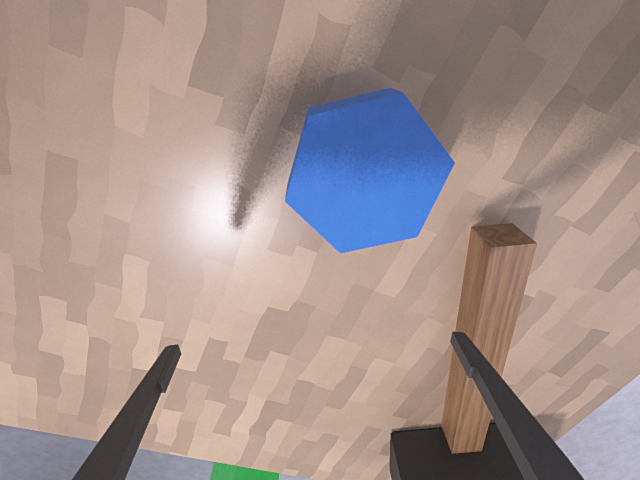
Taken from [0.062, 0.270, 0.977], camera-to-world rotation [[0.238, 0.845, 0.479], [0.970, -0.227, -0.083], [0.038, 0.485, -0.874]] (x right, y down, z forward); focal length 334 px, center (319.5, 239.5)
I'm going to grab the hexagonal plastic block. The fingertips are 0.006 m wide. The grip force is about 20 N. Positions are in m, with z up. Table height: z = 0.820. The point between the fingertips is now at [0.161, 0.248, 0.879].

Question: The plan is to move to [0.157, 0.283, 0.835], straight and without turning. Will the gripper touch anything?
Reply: Yes

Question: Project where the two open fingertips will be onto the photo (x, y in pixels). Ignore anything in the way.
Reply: [271, 260] and [486, 251]

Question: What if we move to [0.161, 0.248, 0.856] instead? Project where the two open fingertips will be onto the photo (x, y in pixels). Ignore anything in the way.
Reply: [196, 309] and [431, 299]

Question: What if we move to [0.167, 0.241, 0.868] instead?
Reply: [180, 341] and [427, 330]

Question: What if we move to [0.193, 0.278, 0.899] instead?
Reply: [272, 430] and [551, 415]

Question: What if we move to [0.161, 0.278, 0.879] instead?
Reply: [253, 333] and [527, 320]

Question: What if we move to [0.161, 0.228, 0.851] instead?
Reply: [161, 311] and [388, 301]

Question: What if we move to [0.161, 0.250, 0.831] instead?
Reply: [213, 277] and [419, 268]

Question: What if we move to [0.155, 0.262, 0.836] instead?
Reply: [230, 267] and [446, 258]
